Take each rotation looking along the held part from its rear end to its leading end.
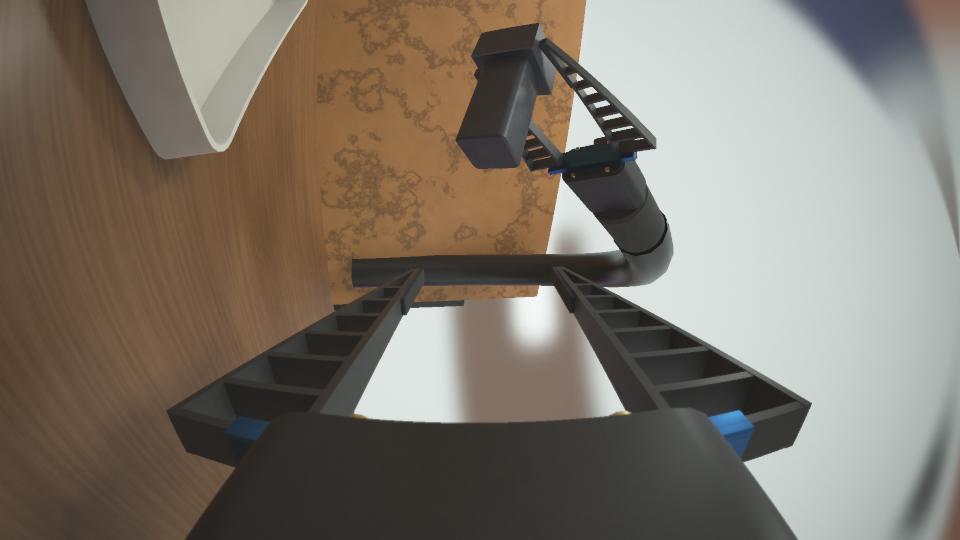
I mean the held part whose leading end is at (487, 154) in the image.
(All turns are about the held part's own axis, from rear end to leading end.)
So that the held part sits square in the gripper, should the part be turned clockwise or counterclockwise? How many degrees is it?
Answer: clockwise, 17°
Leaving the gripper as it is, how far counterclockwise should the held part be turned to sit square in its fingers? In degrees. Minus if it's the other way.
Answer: -17
